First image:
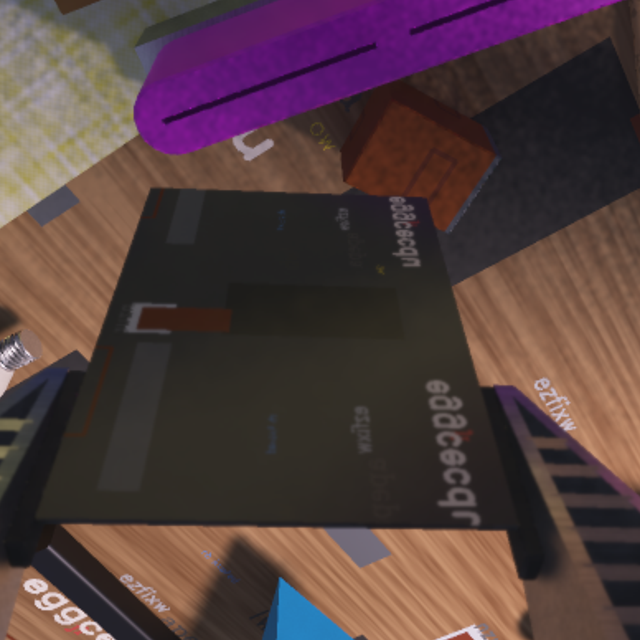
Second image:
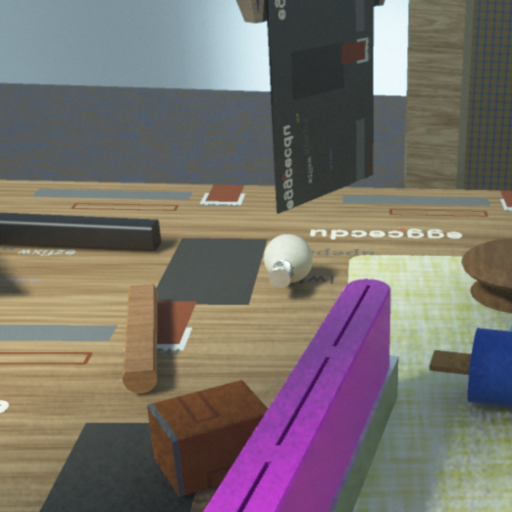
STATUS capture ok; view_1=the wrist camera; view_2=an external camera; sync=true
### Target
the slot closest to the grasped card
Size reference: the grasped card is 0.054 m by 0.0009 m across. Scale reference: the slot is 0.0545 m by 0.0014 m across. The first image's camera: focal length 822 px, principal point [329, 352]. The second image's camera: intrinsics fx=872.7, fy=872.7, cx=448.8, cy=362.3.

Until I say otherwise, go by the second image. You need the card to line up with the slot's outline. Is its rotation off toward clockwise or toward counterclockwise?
It's off toward clockwise.

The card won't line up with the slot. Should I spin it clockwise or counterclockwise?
Spin it 22° counterclockwise.

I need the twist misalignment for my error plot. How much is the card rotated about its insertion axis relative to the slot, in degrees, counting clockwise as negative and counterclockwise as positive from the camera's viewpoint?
-22°

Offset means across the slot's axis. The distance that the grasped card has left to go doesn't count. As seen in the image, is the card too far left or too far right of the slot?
Too far left

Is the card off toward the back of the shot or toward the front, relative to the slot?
Toward the front

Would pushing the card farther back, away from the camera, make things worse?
No

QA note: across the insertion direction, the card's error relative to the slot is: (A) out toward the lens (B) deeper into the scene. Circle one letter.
A
